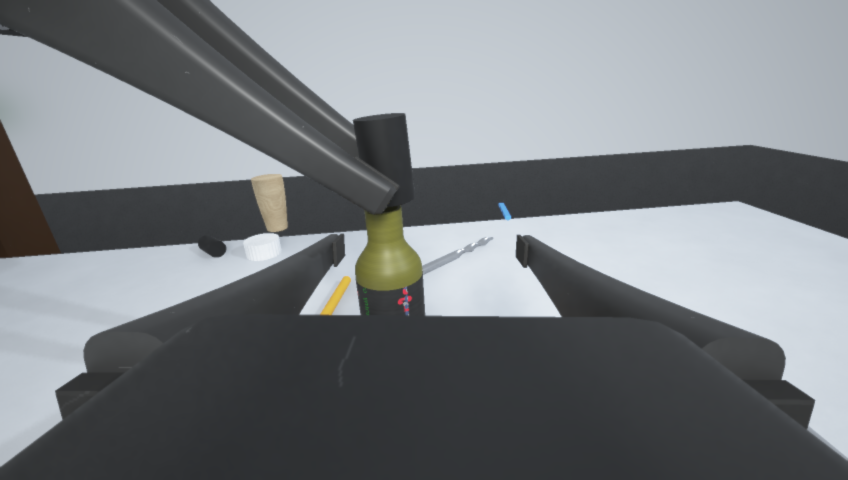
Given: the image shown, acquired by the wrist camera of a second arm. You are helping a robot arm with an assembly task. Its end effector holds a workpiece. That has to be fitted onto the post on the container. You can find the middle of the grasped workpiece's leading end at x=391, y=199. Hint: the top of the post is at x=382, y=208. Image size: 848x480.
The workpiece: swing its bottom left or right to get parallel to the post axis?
left
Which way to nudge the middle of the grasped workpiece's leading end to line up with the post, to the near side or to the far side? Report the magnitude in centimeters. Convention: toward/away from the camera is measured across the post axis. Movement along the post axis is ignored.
far side, 0.15 cm
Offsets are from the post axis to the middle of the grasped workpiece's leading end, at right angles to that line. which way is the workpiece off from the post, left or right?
right
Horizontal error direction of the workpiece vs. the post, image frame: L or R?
R
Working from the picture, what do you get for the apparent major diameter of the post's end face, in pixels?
37 px
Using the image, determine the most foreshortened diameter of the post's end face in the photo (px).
11 px
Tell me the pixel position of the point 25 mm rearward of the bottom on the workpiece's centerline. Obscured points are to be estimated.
x=380, y=128
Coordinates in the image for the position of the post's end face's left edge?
x=364, y=209
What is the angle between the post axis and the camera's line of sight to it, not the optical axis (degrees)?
72.7°
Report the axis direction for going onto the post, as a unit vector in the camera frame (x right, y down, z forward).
[0.05, 0.92, 0.38]
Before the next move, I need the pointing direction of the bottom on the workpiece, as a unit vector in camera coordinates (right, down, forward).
[0.10, 0.91, 0.40]
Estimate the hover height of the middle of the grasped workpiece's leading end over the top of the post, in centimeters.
0.34 cm
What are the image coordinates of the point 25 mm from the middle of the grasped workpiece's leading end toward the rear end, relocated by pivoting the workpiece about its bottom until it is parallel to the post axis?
x=384, y=128
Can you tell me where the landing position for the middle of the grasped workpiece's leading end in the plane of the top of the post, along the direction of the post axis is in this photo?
x=392, y=208
